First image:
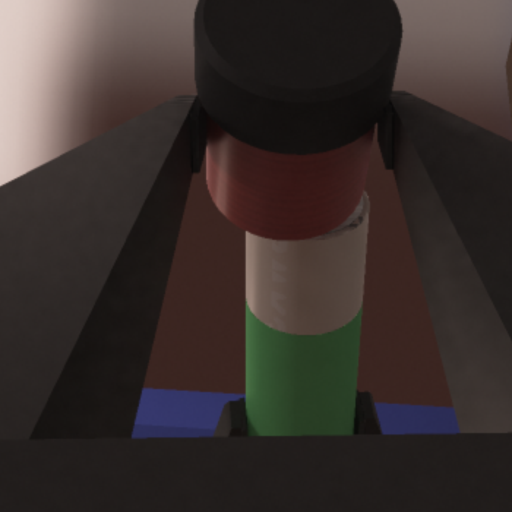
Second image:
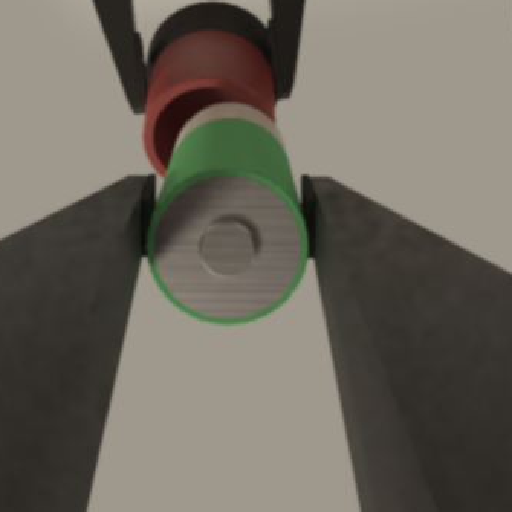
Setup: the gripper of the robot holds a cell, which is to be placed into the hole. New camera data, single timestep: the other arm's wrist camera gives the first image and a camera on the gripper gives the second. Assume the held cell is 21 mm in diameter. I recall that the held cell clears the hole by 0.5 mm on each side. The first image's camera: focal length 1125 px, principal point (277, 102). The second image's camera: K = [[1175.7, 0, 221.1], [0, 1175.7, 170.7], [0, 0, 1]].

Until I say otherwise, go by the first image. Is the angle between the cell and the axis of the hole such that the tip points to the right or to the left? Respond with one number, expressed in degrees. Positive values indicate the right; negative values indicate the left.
-3

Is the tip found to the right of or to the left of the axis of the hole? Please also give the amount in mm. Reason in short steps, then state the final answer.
Tip at (307, 199), hole at (285, 174)
Gap along the axis ≈ 7.7 mm
Pushed straight in, it lands at (310, 172)
Its miss has a component of 24.6 px to the right
Scale that way ≈ 6.1 px/mm
Offset = 24.6 / 6.1 = 4.0 mm
Final answer: right, 4.0 mm

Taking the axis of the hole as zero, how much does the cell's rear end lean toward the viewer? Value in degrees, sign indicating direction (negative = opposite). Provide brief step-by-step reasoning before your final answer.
Tip at (307, 199)
50 mm back along its center line: (300, 408)
If it were straight, that would be at (291, 339)
The difference has a component of 73.9 px toward the viewer
At about 4.65 px/mm, that's 73.9 / 4.65 = 15.9 mm
Its rear end leans asin(15.9 / 50) = 19° that way, so its tip points away from the viewer
Final answer: 19

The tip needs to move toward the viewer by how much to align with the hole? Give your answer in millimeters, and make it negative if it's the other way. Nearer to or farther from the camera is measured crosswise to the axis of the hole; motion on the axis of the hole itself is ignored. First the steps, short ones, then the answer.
The first image: tip at (307, 199), hole at (285, 174)
The second image: tip at (230, 158), hole at (209, 138)
Let g be the gap along the axis, d the offset away from the first image's camera, and s the offset to the right in the first image
s ≈ 4.0 mm
In the first image it looks 3.9 mm out along the axis: 0.59 g - 0.81 d + 0.02 s = 3.9
In the second image it looks 3.5 mm out along the axis: 0.46 g + 0.87 d - 0.2 s = 3.5
Solving: g = 7.7 mm, d = 0.9 mm
Final answer: 0.9
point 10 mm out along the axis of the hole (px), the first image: (282, 209)
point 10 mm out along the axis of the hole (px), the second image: (208, 163)
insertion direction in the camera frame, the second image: [0.01, -0.48, 0.88]
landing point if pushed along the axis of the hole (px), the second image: (230, 139)
